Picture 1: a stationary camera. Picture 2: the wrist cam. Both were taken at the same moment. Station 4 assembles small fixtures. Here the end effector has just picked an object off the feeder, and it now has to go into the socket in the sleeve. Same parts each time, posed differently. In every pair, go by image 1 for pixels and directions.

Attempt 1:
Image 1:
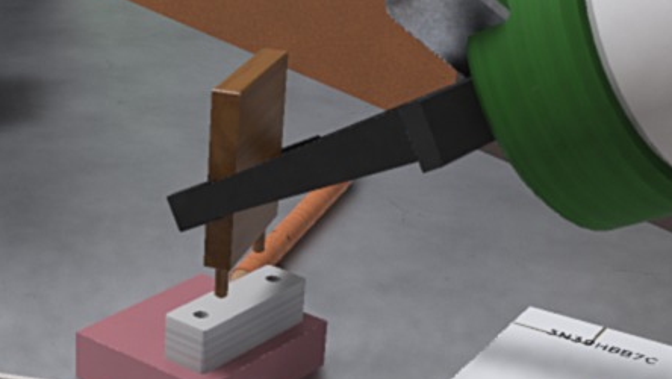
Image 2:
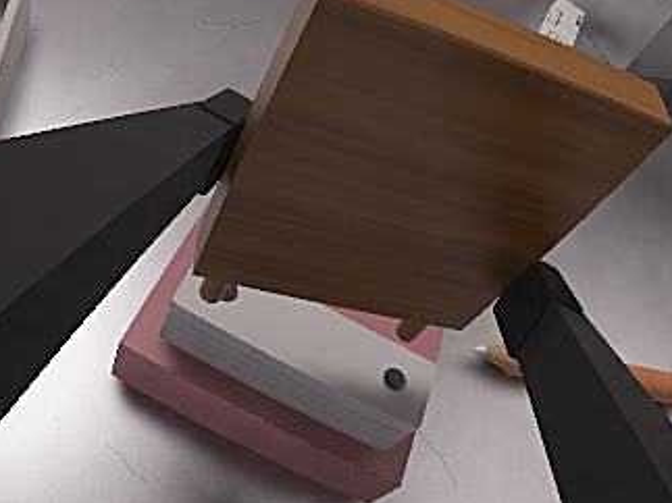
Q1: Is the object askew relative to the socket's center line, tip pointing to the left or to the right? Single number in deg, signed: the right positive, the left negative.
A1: 0

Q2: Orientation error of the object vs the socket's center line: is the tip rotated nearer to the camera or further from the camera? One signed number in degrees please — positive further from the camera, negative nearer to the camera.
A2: 0

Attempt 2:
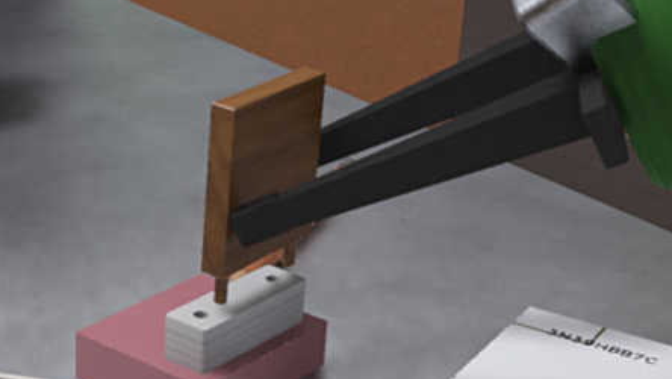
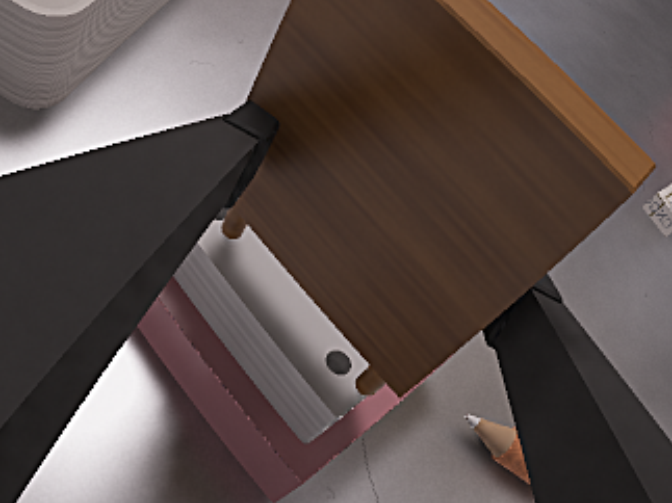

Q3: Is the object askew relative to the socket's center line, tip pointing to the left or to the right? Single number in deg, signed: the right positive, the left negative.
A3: -1

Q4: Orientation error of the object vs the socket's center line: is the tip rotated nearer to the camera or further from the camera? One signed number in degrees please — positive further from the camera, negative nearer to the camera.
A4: 2

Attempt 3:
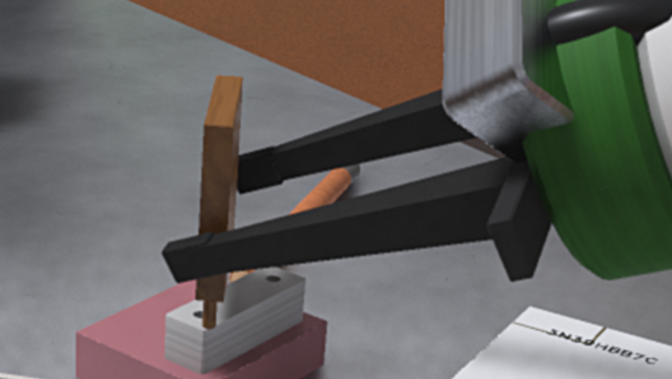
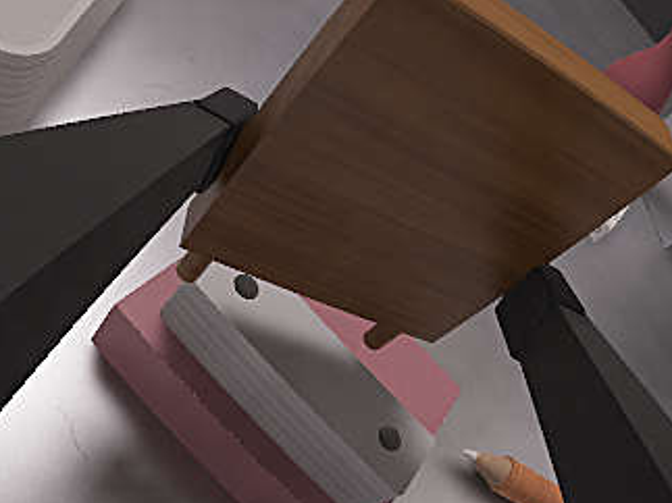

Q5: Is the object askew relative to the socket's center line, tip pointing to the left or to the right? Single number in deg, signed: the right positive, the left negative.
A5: 0

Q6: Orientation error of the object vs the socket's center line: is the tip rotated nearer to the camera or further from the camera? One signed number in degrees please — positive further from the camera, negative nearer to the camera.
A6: 0

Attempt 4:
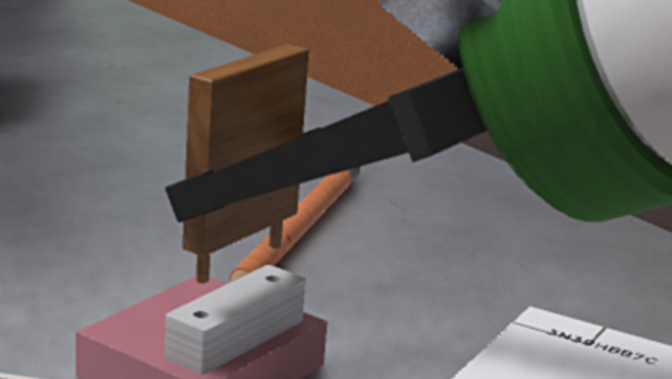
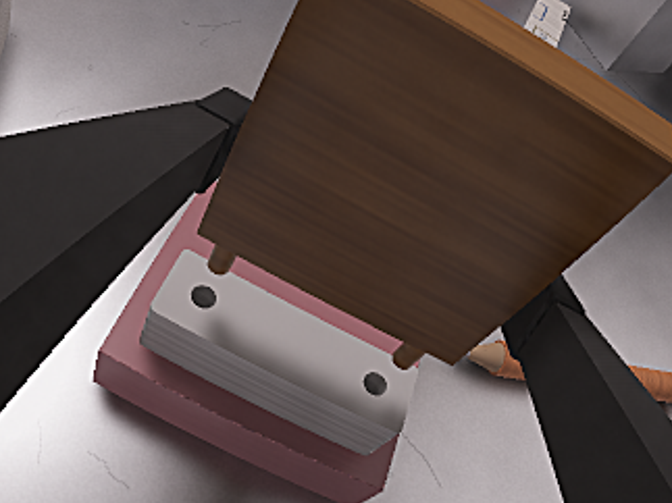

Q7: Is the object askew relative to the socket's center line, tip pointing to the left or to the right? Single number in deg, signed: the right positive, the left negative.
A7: 0

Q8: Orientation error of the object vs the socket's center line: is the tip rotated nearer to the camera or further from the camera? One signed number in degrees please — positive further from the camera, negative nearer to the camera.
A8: 0
